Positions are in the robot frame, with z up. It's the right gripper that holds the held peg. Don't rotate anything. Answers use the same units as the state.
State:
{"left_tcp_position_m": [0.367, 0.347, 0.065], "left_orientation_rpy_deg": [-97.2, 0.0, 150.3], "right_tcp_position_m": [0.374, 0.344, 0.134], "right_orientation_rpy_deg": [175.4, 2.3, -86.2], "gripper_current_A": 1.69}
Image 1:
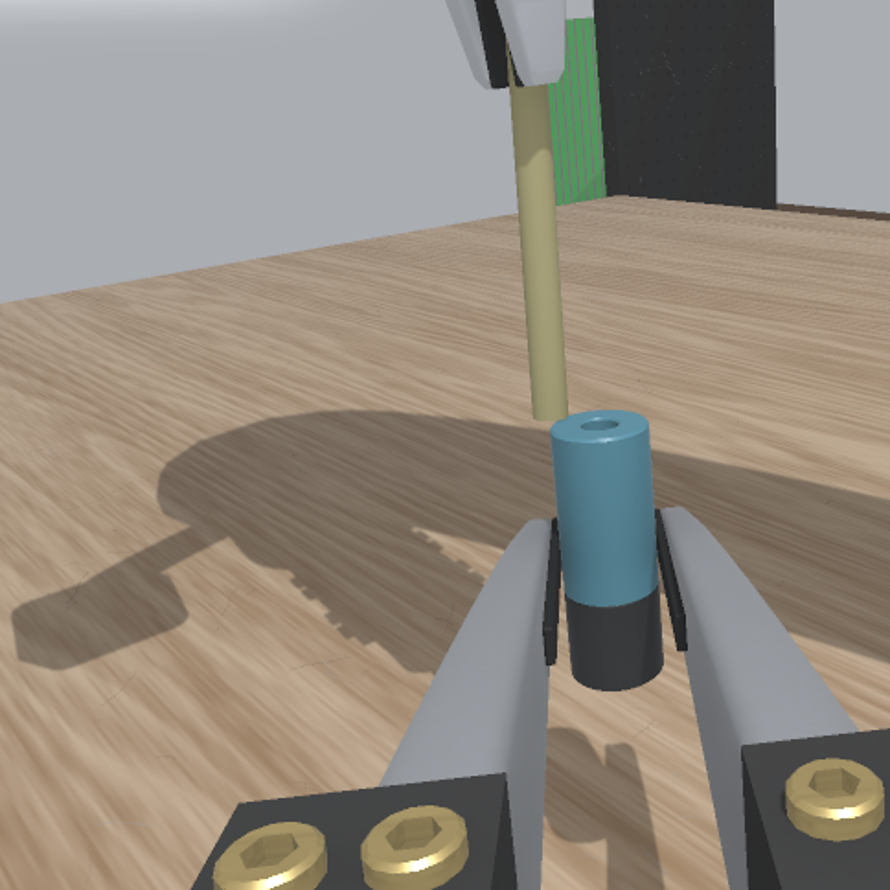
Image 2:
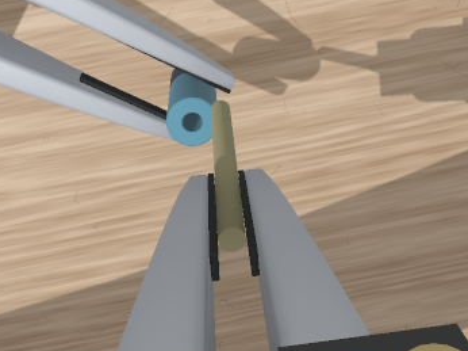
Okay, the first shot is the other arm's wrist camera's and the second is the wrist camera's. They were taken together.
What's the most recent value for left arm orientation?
[-97.2, 0.0, 150.3]
